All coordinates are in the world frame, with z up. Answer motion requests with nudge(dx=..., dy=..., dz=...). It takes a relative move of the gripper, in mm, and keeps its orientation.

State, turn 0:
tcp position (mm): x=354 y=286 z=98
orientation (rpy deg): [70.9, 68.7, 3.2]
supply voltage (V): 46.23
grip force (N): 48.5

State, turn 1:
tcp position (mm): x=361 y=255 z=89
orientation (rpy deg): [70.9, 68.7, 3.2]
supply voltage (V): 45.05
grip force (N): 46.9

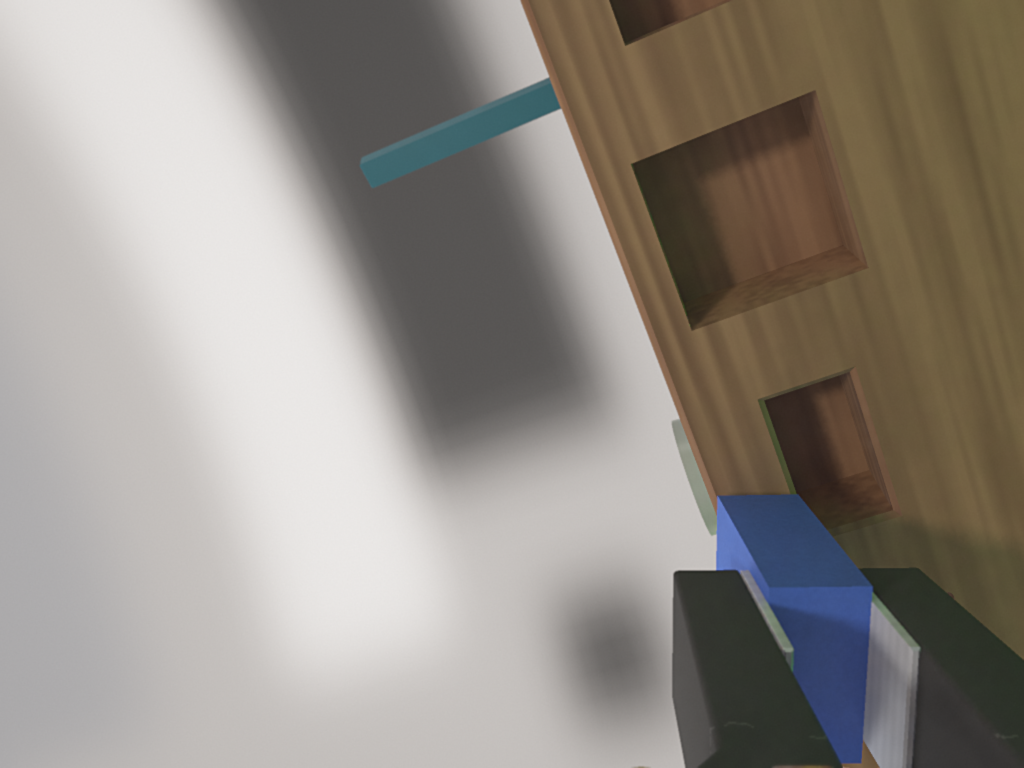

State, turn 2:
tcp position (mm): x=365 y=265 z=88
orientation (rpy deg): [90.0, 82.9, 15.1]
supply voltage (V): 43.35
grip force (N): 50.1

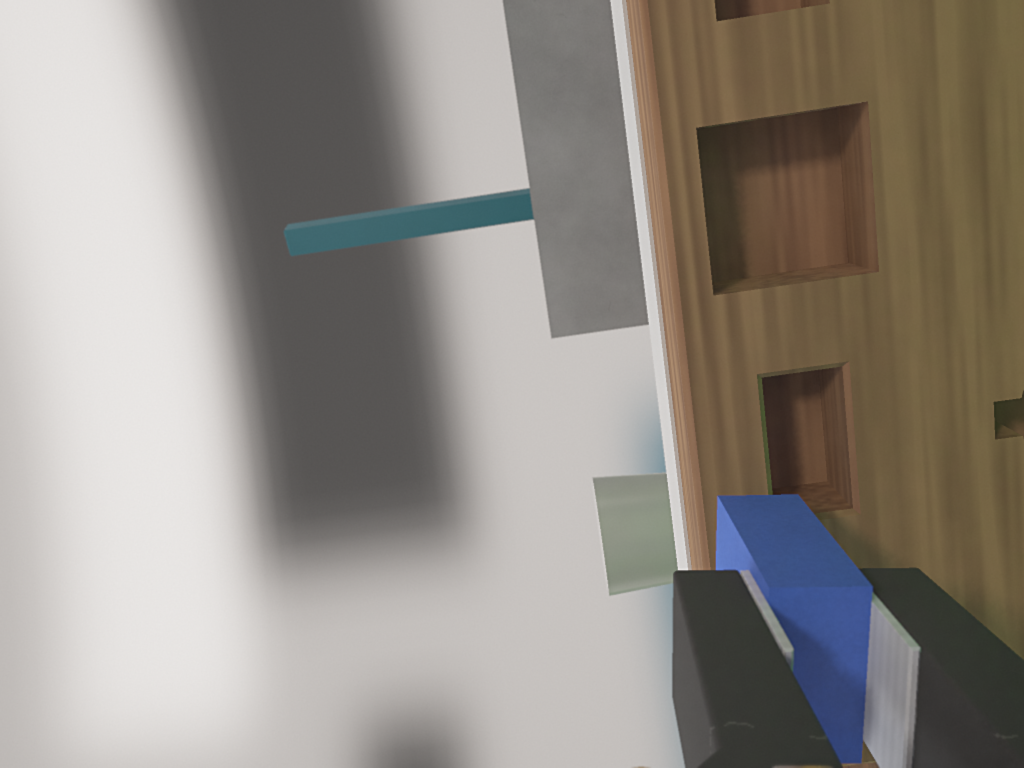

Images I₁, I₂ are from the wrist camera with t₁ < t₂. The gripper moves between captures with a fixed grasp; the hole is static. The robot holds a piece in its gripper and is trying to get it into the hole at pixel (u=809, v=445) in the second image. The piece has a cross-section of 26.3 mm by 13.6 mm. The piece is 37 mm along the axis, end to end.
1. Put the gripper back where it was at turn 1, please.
nudge(dx=-4, dy=-10, dz=1)

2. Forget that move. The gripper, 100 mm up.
nudge(dx=0, dy=0, dz=100)
